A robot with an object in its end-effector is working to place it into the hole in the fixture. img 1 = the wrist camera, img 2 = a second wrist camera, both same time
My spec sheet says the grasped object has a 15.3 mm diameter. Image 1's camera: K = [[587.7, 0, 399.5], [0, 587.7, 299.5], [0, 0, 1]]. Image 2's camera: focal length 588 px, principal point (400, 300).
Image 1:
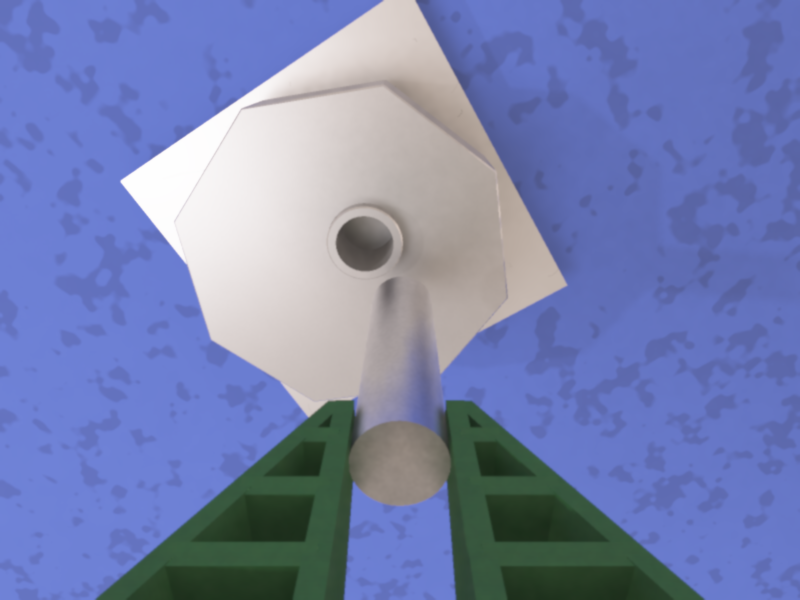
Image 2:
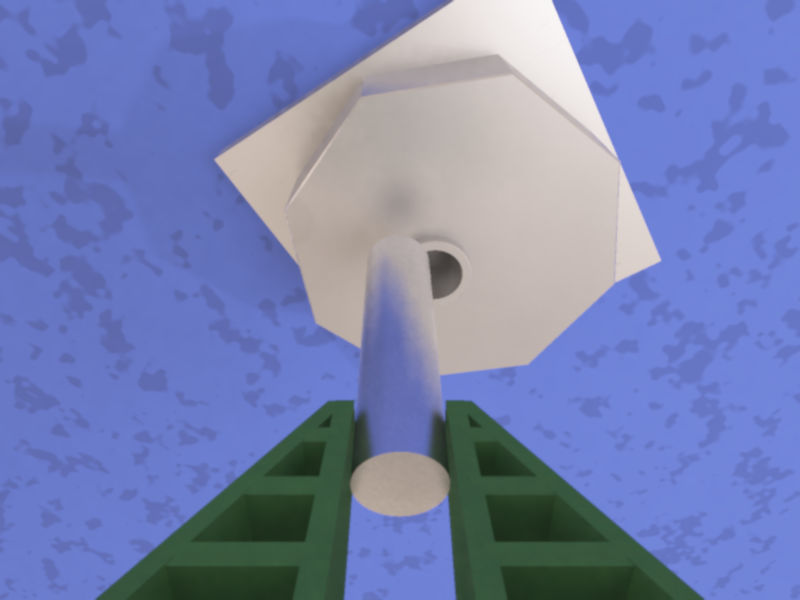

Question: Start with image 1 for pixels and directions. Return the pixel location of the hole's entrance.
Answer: (364, 244)

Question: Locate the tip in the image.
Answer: (401, 304)

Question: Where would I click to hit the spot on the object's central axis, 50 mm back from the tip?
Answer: (400, 407)

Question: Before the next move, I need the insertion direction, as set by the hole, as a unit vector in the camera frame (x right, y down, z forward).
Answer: [0.00, -0.39, 0.92]

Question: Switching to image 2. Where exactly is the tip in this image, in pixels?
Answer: (397, 263)

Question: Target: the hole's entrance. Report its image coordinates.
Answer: (434, 275)

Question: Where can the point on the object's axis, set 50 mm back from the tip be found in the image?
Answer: (399, 408)

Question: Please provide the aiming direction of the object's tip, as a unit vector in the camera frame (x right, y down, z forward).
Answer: [-0.01, -0.57, 0.82]

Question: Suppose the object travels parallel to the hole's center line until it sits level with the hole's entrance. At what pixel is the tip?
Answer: (397, 237)

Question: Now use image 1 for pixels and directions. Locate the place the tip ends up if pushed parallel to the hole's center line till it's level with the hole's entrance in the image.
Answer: (401, 284)

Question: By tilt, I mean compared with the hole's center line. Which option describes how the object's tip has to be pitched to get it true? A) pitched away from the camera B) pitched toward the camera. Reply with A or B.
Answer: B

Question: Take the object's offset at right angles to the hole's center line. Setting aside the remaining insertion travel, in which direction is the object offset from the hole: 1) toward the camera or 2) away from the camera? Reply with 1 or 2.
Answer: 2

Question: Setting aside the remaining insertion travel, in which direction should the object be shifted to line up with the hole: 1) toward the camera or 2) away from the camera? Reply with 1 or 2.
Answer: 1

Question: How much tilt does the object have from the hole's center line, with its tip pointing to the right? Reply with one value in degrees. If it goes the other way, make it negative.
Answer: 1

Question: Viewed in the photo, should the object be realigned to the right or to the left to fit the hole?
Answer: Left

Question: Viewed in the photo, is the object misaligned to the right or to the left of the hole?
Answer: Right

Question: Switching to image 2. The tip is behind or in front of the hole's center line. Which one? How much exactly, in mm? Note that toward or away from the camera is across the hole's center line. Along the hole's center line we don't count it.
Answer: in front, 12.2 mm
